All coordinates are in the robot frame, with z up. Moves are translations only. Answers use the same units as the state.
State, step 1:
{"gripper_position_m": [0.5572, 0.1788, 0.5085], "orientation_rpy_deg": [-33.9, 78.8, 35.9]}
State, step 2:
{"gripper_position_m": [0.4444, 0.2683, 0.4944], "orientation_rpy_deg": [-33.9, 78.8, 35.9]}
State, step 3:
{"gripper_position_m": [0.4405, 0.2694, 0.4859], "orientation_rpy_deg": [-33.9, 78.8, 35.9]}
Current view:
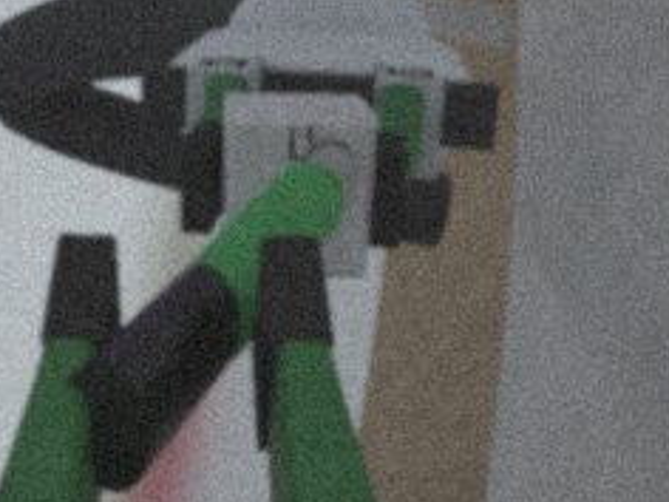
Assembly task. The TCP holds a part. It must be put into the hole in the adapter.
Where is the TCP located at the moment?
[0.4405, 0.2694, 0.4859]
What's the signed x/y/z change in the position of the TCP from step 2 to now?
[-0.0039, 0.0011, -0.0085]
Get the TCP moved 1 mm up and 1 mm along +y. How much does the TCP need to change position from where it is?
[0.0000, 0.0010, 0.0010]
